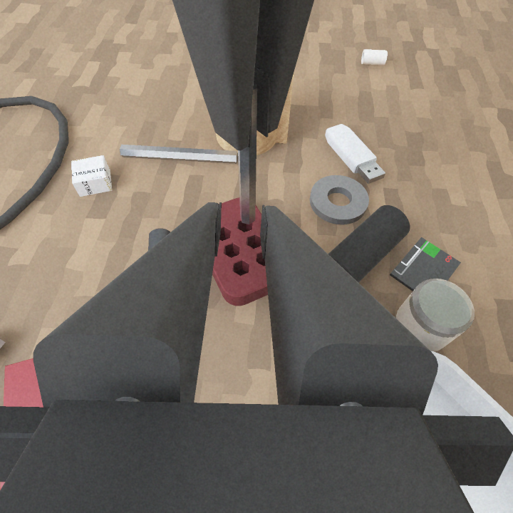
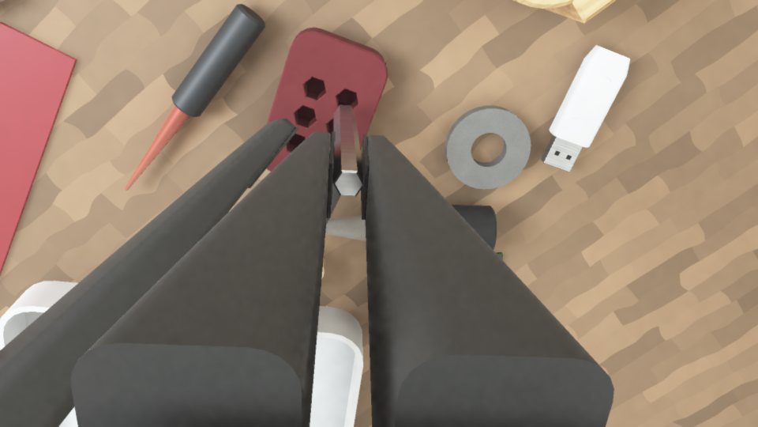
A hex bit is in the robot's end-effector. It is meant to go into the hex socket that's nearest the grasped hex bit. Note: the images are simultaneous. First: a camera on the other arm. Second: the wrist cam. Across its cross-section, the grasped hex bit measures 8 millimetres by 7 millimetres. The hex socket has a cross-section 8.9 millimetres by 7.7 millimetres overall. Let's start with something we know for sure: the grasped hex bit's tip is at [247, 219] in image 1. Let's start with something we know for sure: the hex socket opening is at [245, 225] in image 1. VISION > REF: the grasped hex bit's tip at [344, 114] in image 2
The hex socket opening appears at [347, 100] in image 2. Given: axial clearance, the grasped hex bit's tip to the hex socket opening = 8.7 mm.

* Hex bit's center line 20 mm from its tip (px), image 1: [247, 191]
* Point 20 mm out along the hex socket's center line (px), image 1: [244, 200]
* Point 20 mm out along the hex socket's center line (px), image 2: [346, 114]
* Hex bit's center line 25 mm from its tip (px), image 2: [345, 132]
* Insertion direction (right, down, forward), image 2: [-0.04, -0.41, 0.91]
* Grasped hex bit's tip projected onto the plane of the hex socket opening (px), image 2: [344, 108]
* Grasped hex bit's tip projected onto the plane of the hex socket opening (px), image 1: [247, 229]

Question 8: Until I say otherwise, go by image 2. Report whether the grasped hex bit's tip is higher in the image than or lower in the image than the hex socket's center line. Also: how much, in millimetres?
3 mm lower

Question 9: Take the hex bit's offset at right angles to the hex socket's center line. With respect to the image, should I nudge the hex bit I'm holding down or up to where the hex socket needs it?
up

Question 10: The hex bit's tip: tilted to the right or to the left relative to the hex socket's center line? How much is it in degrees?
1.4 degrees left

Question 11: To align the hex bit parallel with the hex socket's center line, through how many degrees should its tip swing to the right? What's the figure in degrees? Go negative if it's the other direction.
1.4

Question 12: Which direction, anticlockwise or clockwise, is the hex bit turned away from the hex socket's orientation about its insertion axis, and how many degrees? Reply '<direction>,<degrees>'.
anticlockwise,16.5

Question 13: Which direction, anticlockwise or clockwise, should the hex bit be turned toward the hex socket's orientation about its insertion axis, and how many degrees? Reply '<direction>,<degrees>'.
clockwise,16.5

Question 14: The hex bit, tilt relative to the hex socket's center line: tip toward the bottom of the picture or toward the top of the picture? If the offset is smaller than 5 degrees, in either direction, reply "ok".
ok

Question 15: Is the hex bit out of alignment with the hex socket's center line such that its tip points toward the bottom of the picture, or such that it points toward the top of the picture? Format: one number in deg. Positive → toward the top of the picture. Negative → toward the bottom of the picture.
-1.5

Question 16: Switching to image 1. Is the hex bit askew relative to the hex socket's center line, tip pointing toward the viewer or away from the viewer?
Toward

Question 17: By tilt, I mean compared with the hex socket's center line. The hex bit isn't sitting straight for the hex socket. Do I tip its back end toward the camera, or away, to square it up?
Toward
